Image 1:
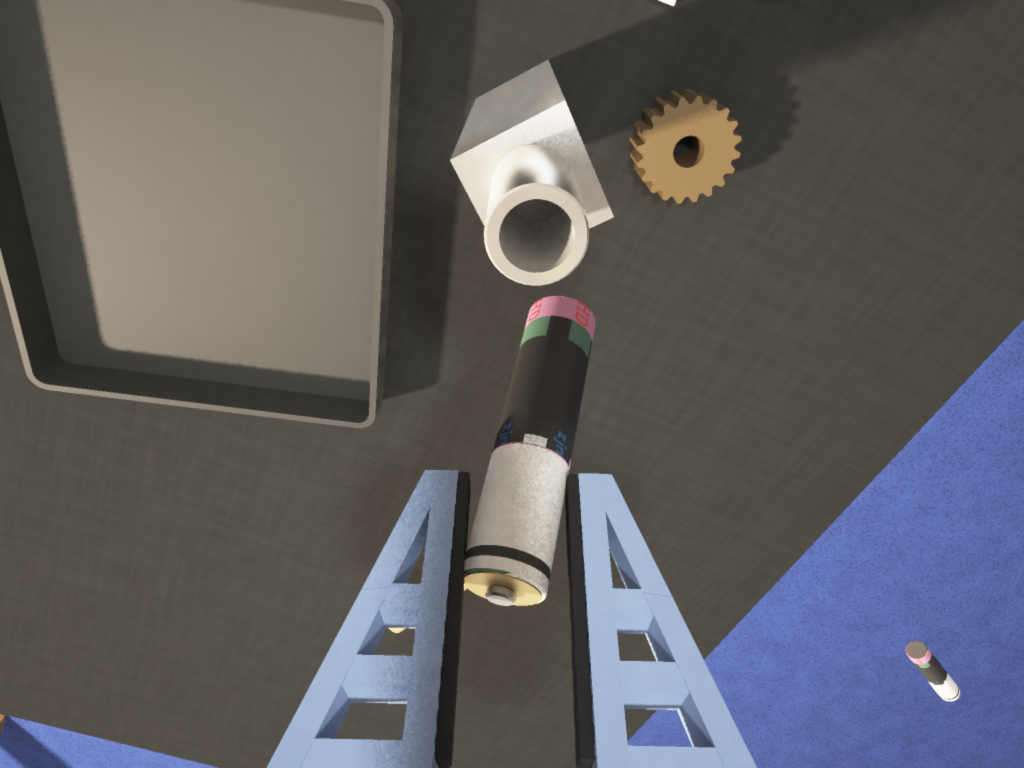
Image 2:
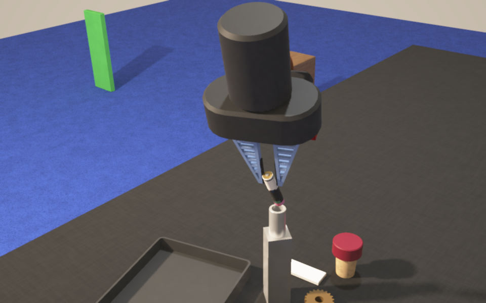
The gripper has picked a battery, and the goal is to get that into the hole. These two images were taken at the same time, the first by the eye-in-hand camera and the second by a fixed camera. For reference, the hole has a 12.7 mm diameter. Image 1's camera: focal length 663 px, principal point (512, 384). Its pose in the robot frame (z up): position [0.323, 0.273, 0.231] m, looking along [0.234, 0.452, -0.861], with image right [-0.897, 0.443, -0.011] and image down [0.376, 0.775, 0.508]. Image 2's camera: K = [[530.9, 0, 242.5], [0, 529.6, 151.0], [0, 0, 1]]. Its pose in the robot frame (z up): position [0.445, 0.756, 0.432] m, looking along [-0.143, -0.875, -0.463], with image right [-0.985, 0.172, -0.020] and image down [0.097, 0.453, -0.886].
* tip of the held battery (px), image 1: (562, 318)
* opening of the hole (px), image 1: (536, 237)
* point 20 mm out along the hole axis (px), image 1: (539, 281)
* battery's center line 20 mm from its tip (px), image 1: (539, 422)
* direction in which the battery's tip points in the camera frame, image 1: [0.21, -0.79, 0.58]
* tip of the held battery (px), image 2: (279, 202)
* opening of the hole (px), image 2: (277, 208)
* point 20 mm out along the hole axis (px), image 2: (277, 192)
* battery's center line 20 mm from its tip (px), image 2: (274, 190)
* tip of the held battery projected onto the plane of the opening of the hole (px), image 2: (279, 213)
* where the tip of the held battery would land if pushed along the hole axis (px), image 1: (558, 284)
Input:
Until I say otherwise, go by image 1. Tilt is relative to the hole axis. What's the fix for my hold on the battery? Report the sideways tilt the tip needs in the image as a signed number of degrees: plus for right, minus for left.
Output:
-14°
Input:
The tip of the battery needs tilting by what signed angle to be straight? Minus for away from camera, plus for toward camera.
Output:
-21°
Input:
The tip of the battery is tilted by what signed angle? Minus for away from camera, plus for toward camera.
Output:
+21°
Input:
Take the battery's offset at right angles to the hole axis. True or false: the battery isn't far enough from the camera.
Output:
False
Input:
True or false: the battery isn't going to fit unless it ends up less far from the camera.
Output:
True
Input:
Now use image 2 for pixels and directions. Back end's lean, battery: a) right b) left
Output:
b
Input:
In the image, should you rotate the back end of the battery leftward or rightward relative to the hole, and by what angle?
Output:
Rightward, 16°
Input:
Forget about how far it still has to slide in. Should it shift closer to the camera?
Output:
No
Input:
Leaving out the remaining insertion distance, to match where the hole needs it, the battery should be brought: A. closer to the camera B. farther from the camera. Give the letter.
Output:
B
